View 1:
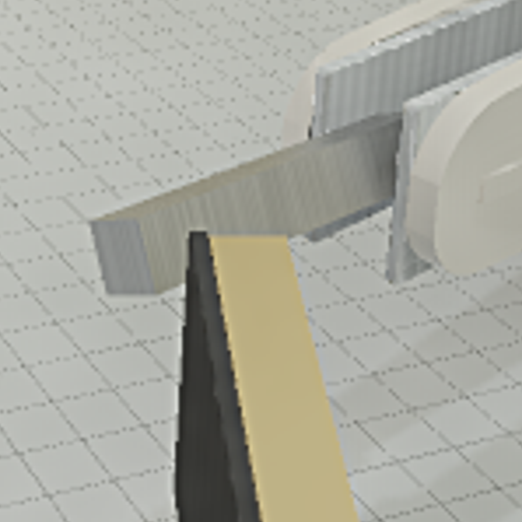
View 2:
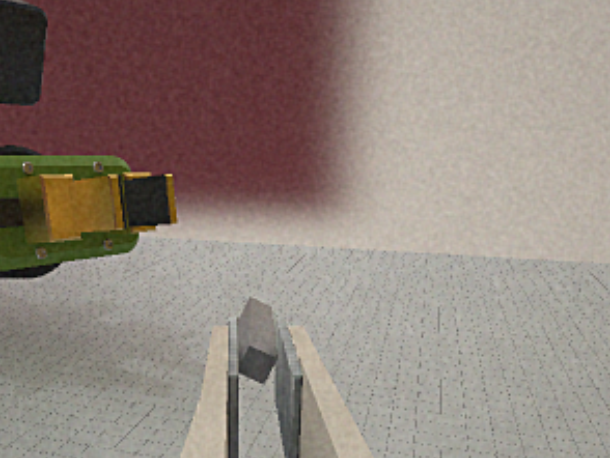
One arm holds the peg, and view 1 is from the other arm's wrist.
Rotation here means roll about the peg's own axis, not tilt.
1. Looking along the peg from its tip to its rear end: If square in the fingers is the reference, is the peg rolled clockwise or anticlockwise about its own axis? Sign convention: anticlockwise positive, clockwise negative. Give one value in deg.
+25.2

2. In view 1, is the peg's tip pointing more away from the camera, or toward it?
toward

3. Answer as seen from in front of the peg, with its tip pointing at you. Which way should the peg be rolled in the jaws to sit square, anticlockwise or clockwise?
clockwise
